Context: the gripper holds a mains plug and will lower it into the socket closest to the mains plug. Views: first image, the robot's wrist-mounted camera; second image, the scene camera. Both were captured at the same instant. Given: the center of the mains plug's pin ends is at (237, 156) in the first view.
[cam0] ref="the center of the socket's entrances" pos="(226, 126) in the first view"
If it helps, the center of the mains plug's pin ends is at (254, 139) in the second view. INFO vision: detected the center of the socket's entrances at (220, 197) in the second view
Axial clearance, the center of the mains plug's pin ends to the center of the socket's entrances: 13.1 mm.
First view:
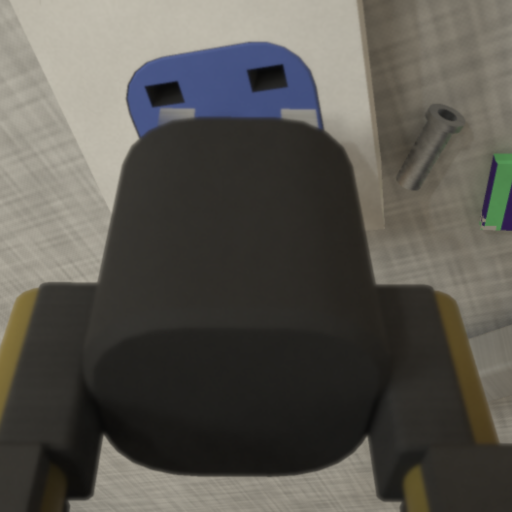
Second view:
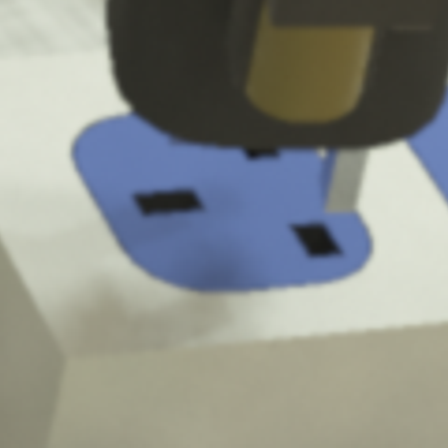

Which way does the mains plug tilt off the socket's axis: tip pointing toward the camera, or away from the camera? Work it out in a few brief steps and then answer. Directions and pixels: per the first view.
If it were straight, the mains plug would be seen about 36° from end-on
It's seen about 39° from end-on
Its rear end leans 39 - 36 = 3° away from the camera, so its tip points toward the camera
Answer: Toward
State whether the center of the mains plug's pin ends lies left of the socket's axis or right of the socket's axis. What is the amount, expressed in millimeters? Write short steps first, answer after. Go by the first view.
Tip at (237, 156), socket at (226, 126)
Gap along the axis ≈ 13.1 mm
Pushed straight in, it lands at (246, 121)
Its miss has a component of 17.9 px right
Scale that way ≈ 4.71 px/mm
Offset = 17.9 / 4.71 = 3.8 mm
Answer: Right, 3.8 mm
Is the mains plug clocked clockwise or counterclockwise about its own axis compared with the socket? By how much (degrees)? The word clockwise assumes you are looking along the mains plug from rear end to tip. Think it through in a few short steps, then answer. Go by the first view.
Across its tip, its midline runs from (165, 156) to (309, 157)
Matched to the socket, that would run from (169, 170) to (309, 142)
So it's rolled about 15° clockwise
Answer: Clockwise, 15°
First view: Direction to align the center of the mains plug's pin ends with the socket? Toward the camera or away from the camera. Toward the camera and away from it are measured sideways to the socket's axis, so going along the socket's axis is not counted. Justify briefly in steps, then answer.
The first view: tip at (237, 156), socket at (226, 126)
The second view: tip at (254, 139), socket at (220, 197)
Let g be the gap along the axis, d the offset away from the first view's camera, and s the offset to the right in the first view
s ≈ 3.8 mm
In the first view it looks 5.0 mm out along the axis: 0.55 g + 0.84 d - 0.02 s = 5.0
In the second view it looks 8.5 mm out along the axis: 0.81 g - 0.02 d - 0.58 s = 8.5
Solving: g = 13.2 mm, d = -2.6 mm
Answer: Away
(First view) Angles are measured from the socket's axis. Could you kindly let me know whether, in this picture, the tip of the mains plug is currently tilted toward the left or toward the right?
The tip is tilted toward the left.
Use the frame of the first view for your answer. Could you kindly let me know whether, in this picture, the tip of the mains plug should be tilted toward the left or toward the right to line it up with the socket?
The tip should be tilted toward the right.
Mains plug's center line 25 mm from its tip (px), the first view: (237, 250)
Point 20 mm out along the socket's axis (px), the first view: (210, 182)
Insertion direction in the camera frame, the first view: [0.14, -0.66, 0.74]
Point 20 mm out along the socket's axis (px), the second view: (248, 78)
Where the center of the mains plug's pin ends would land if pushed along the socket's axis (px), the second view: (235, 216)
